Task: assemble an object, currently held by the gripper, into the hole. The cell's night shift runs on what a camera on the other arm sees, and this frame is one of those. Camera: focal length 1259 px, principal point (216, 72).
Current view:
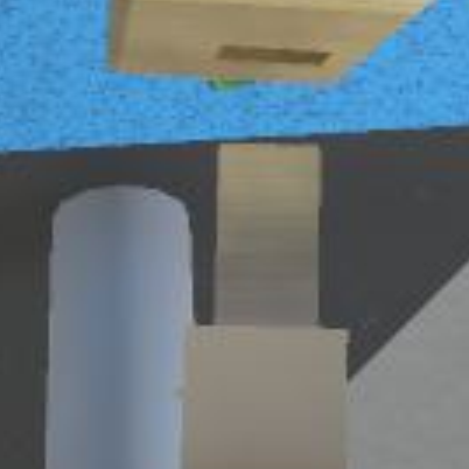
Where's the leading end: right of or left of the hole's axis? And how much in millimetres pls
0 mm
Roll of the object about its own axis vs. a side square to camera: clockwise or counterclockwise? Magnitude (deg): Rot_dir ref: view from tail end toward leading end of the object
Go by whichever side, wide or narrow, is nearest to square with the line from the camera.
clockwise, 2°
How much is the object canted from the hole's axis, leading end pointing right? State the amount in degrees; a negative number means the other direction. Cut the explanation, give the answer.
-1
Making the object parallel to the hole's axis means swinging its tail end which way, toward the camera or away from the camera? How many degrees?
away, 1°
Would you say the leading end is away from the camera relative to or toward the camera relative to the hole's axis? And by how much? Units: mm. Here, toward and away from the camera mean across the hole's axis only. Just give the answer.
away, 12 mm
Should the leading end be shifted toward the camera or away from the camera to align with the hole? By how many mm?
toward, 12 mm
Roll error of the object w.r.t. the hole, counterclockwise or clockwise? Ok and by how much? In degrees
counterclockwise, 7°
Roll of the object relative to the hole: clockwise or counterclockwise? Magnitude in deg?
counterclockwise, 7°
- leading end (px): (268, 148)
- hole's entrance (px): (272, 55)
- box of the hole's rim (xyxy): [214, 45, 333, 65]
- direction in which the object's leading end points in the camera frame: [0.03, -0.98, 0.20]
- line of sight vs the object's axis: 82°
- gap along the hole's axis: 8 mm
